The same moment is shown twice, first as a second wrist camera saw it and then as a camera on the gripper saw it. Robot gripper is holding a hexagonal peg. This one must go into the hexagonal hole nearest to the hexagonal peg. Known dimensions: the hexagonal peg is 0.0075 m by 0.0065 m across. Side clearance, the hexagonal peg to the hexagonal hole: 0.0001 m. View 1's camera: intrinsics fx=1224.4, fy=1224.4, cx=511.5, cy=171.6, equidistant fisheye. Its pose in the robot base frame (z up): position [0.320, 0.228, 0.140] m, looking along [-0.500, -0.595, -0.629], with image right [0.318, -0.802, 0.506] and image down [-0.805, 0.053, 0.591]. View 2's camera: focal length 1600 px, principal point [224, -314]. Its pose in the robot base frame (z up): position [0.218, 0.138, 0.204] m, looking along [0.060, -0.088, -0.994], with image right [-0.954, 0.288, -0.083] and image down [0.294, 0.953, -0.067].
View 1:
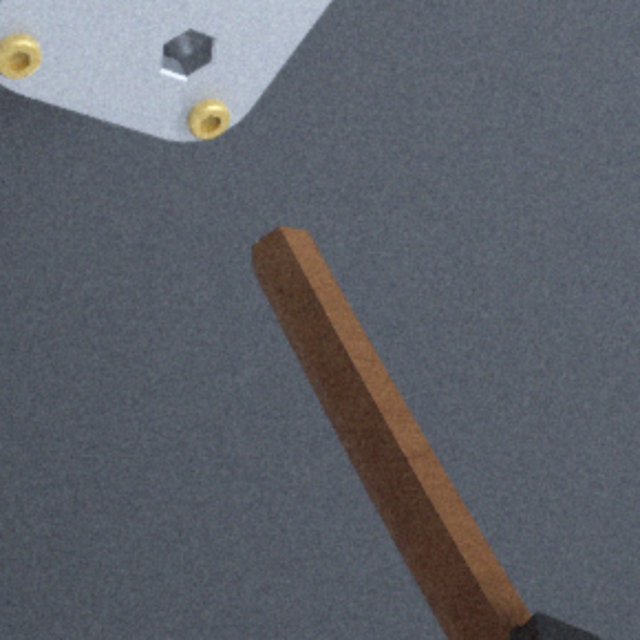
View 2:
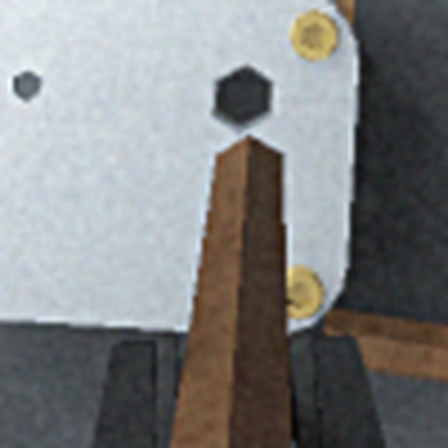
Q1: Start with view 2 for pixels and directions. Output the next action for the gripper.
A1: Roll the hexagonal peg 5 degrees clockwise, as seen from its tail end. Then guide it straight in.
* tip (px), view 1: [278, 248]
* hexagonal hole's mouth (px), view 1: [188, 55]
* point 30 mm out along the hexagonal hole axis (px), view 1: [261, 212]
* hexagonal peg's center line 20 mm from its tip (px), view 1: [350, 382]
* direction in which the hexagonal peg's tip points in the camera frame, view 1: [-0.47, -0.63, 0.62]
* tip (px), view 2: [250, 173]
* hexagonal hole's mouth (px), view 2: [244, 100]
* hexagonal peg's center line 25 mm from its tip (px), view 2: [245, 248]
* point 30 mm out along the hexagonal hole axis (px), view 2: [249, 159]
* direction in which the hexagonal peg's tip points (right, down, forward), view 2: [0.03, 0.06, 1.00]
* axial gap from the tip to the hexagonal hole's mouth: 35.8 mm
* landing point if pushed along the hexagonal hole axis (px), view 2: [244, 100]
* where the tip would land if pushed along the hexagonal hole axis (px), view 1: [188, 55]
